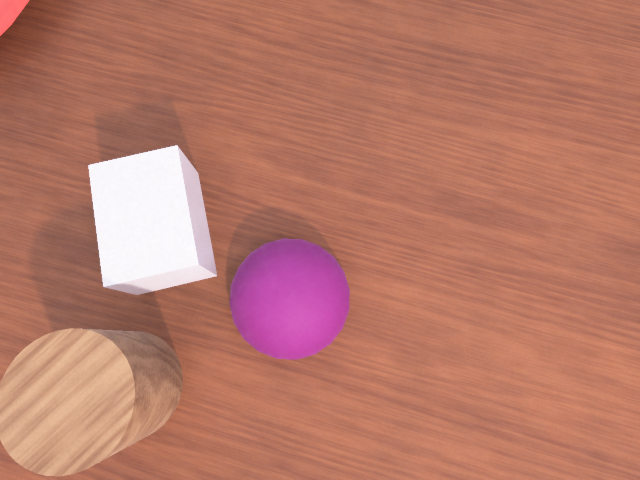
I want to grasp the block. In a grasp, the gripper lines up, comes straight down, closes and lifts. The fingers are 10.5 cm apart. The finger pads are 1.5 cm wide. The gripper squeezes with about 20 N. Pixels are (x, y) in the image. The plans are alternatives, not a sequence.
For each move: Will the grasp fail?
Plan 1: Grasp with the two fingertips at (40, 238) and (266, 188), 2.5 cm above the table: No
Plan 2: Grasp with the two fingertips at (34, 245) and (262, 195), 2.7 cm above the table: No
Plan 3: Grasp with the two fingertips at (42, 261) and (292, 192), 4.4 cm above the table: Yes
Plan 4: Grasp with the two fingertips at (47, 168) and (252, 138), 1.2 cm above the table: Yes
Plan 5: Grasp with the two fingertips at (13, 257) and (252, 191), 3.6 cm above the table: Yes
